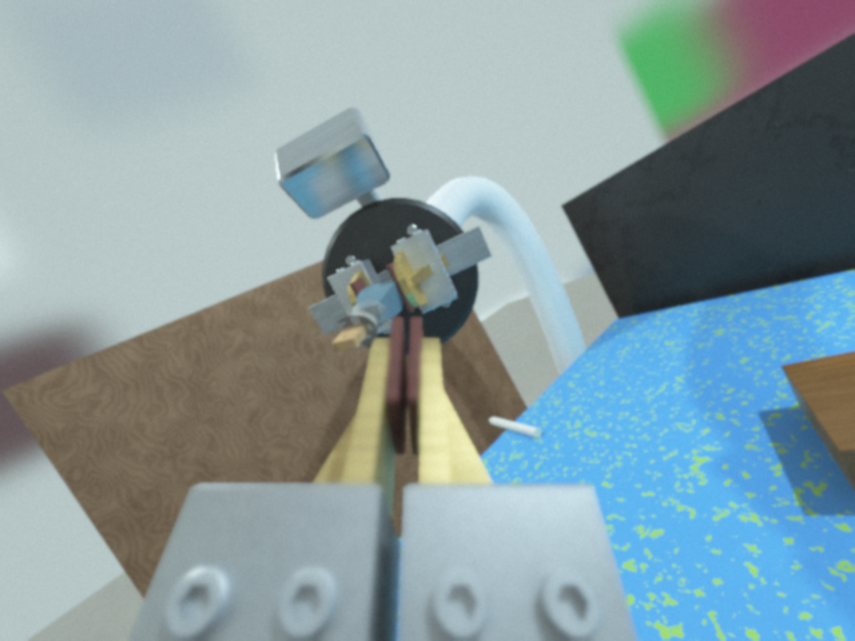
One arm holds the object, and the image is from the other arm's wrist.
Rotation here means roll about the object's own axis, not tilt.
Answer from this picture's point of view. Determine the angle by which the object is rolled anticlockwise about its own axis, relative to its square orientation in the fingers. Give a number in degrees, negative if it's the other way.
-12
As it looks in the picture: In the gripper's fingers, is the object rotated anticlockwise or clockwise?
Clockwise
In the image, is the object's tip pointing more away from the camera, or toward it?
Toward
